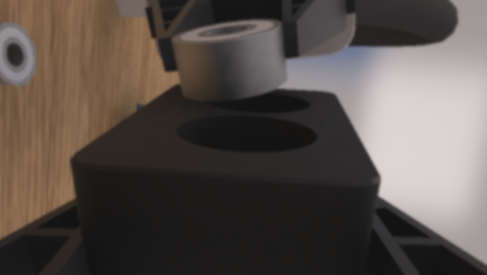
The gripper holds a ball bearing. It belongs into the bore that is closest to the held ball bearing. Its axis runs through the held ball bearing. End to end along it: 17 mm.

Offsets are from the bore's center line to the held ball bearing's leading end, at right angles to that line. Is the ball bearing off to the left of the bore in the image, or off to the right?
It's off to the left.

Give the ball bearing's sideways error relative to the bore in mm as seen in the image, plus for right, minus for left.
-8 mm

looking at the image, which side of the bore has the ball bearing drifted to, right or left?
left

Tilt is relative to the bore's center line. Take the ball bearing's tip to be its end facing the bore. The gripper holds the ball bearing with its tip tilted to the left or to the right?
The tip is tilted to the right.

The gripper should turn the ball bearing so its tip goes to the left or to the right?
So the tip goes to the left.

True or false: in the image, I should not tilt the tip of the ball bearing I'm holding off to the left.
False

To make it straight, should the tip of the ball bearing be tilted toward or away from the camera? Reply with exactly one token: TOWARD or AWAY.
TOWARD

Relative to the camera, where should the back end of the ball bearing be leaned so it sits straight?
Away from the camera
